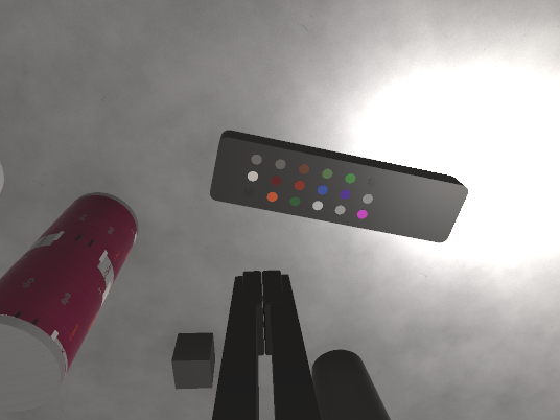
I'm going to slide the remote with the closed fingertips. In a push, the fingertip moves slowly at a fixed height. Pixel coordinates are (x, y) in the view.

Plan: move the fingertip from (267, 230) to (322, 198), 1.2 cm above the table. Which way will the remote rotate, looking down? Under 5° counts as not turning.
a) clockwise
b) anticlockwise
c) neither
a
